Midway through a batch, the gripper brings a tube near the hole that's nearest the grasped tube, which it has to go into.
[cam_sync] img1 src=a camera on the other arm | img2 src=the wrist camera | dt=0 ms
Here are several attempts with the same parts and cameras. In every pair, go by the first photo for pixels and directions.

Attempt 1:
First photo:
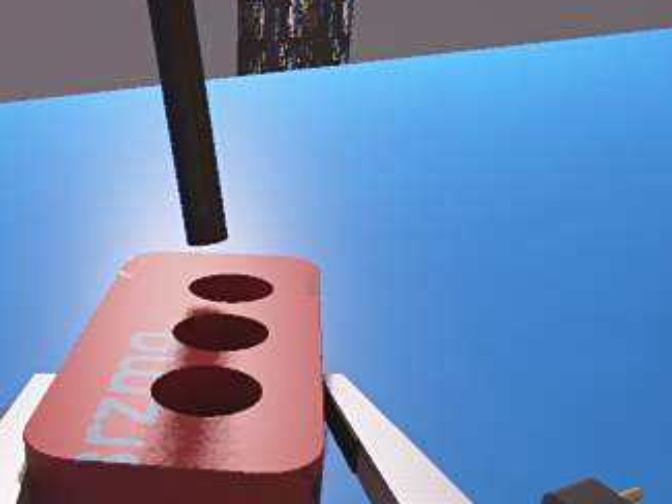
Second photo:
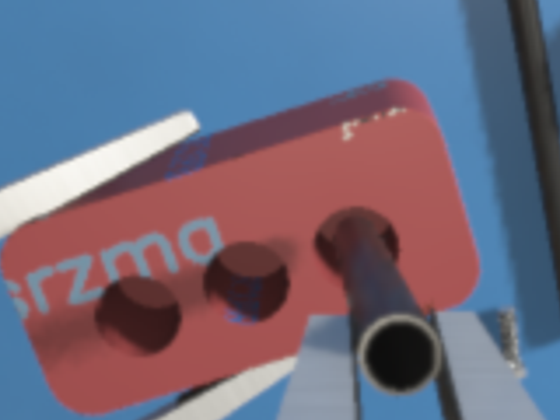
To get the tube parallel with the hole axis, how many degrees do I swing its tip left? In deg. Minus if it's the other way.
9.4
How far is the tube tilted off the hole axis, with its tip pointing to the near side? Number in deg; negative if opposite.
4.6
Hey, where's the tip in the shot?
[207, 241]

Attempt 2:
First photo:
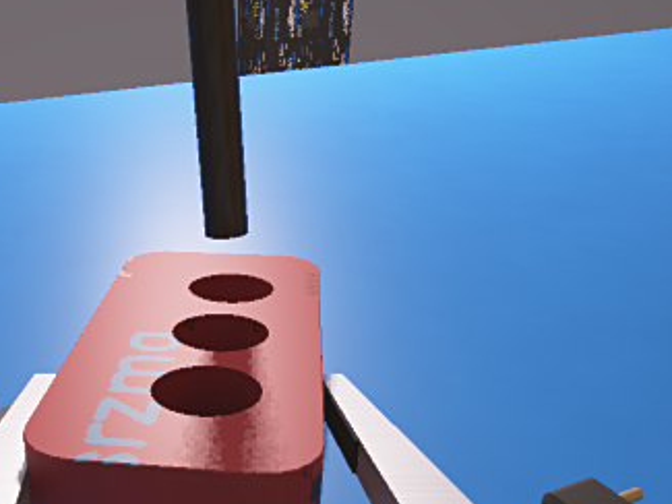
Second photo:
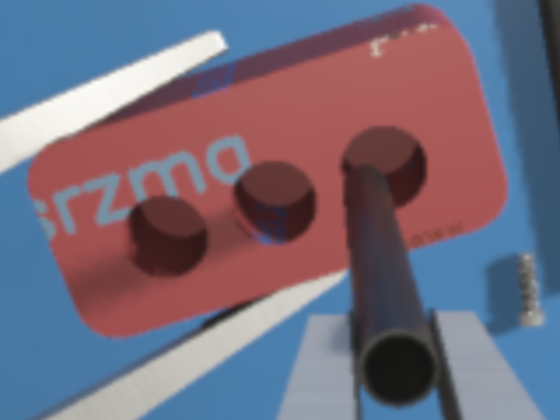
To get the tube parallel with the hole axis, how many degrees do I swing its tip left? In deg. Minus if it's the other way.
5.2
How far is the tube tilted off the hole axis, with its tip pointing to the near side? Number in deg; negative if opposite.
1.7
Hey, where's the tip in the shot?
[226, 233]

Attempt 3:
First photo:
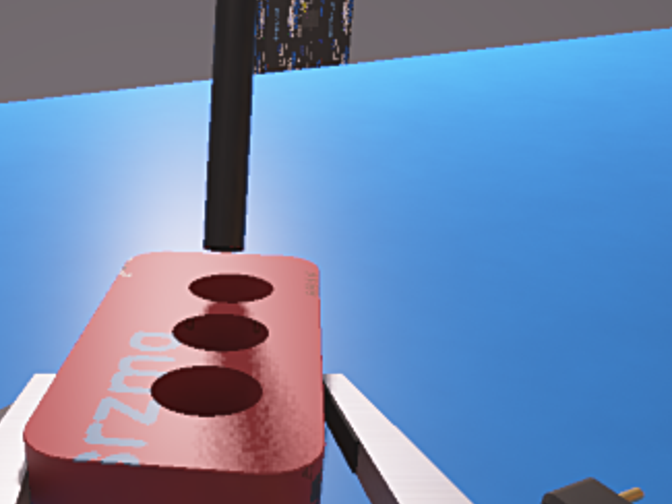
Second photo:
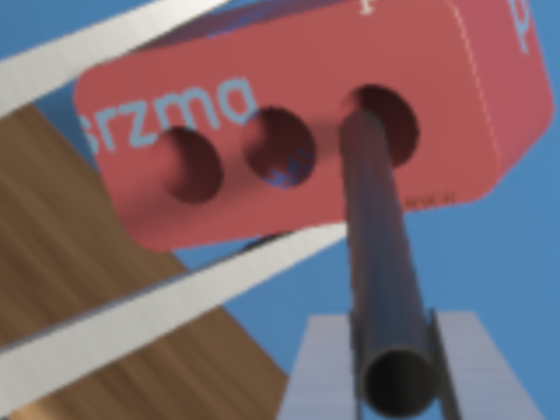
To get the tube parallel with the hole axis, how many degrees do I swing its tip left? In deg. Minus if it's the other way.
-1.7
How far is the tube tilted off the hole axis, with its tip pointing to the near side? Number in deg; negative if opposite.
27.4
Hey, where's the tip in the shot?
[223, 249]

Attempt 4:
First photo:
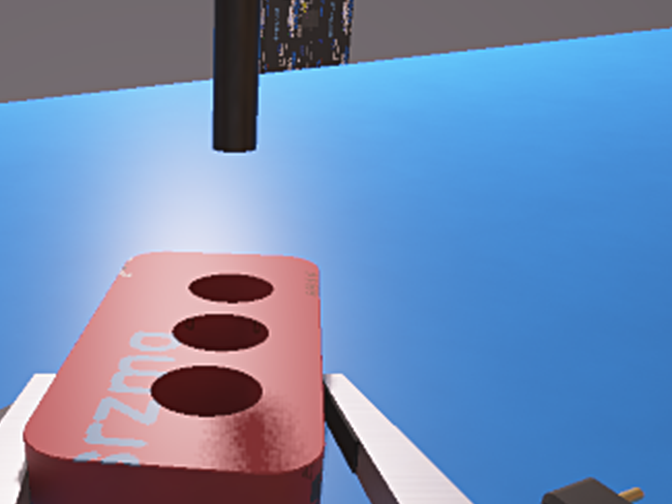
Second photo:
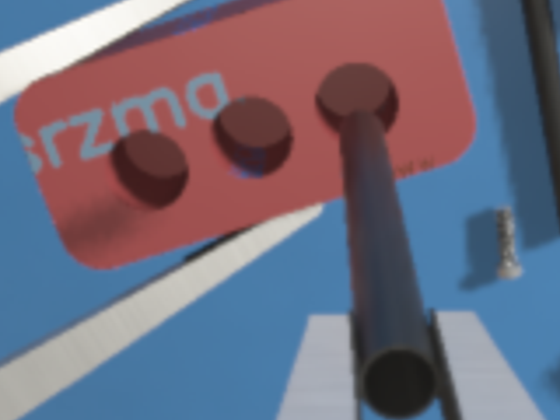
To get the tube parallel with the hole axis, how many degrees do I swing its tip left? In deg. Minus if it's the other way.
0.0
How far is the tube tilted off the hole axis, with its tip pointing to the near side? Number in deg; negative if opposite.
0.0
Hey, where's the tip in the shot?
[234, 148]

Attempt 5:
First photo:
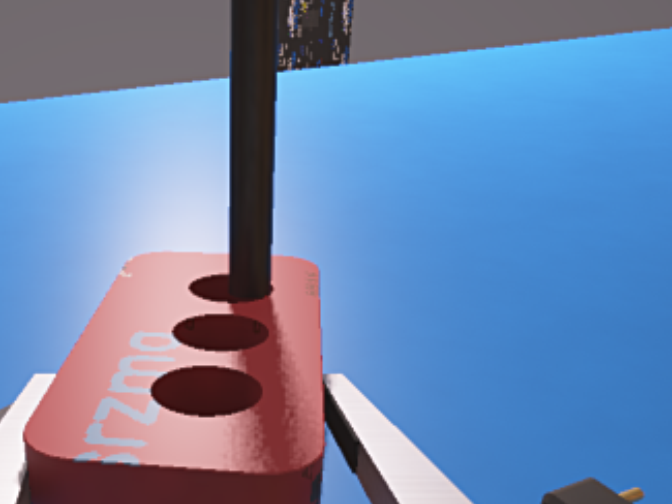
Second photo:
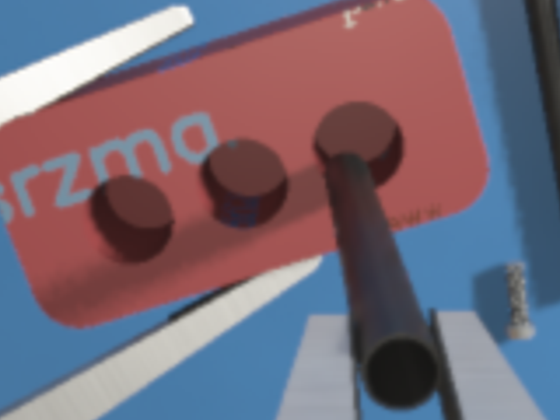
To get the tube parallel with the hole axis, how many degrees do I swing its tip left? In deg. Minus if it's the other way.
0.9
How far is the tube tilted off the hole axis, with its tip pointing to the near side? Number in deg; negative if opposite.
1.8
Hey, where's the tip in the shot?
[249, 291]
